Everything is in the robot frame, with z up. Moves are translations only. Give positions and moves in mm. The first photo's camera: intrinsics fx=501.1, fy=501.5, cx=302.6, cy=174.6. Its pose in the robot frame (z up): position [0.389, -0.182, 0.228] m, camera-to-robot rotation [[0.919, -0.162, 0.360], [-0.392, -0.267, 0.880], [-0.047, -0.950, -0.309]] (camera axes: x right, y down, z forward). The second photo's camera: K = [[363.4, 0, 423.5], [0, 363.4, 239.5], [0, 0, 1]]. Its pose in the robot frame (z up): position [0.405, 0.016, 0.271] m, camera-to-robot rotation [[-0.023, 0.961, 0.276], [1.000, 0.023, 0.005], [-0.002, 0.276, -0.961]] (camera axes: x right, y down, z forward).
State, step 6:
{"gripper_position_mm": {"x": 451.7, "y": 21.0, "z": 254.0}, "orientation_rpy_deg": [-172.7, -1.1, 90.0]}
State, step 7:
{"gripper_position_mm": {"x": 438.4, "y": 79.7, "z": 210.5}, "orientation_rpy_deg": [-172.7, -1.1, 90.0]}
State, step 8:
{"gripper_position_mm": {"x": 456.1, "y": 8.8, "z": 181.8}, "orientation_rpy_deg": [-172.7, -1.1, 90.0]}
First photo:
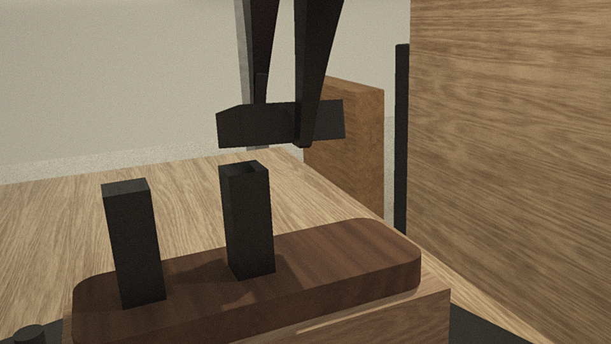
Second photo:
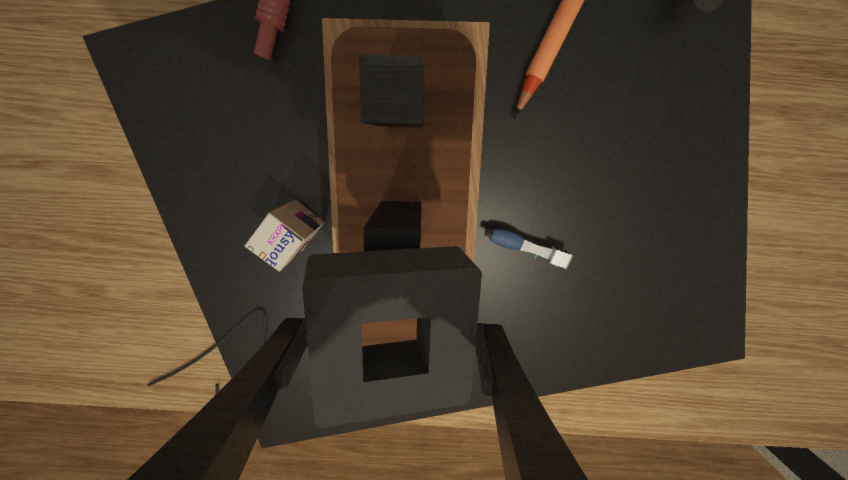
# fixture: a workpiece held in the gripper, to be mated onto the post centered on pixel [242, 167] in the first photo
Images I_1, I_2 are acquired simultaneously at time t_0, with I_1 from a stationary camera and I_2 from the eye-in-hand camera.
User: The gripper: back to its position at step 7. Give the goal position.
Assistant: {"x": 438.4, "y": 79.7, "z": 210.5}
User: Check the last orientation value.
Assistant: [-172.7, -1.1, 90.0]
